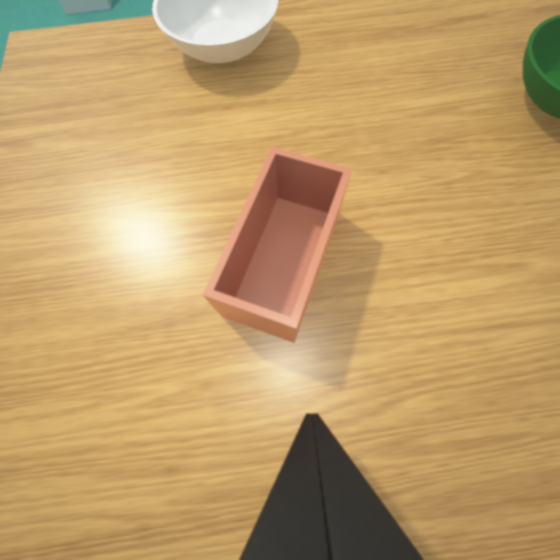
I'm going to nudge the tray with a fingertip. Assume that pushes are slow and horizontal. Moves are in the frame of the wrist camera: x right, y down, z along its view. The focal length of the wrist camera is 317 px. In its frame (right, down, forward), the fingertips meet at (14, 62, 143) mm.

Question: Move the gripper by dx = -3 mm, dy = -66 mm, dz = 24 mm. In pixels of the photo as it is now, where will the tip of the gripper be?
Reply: (302, 273)

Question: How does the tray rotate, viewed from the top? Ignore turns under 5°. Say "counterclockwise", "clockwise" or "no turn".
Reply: clockwise
